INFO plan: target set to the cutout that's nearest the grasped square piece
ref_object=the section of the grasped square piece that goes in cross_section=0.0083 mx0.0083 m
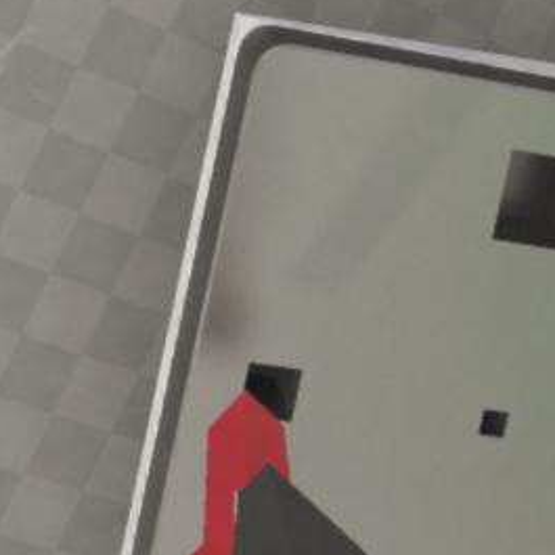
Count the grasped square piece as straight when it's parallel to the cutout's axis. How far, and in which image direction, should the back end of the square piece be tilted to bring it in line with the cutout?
5° to the right
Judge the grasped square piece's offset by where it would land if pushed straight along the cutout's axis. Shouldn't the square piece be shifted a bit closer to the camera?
No
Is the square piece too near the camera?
Yes
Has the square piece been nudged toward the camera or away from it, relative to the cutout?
Toward it
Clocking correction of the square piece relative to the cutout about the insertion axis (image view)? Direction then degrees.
CCW 31 deg
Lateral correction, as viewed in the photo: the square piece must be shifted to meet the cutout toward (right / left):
Right
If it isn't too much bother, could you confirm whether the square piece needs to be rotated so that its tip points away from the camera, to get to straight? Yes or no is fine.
No
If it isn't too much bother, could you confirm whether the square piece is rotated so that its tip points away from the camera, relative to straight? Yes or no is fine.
Yes
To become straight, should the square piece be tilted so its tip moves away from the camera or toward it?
It should be tilted so its tip moves toward the camera.
